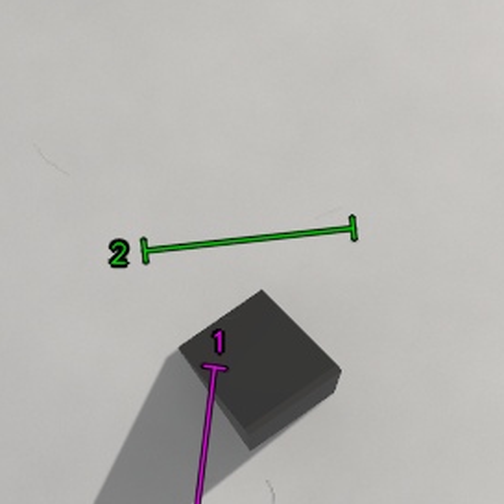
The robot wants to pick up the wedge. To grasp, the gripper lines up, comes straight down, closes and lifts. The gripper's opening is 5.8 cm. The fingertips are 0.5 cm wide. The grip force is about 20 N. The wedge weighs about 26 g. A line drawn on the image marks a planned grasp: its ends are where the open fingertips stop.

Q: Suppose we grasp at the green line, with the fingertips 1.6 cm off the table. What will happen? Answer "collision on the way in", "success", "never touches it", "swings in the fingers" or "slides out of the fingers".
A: never touches it
